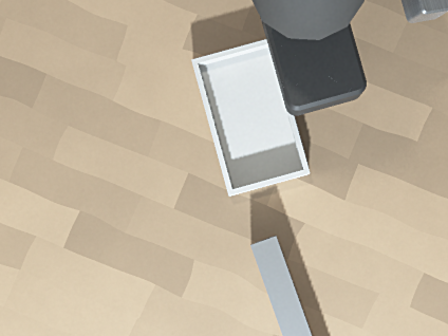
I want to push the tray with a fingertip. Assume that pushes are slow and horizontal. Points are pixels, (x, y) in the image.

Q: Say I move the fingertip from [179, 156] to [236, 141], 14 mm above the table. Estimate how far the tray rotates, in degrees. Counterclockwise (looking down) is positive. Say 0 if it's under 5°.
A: 8
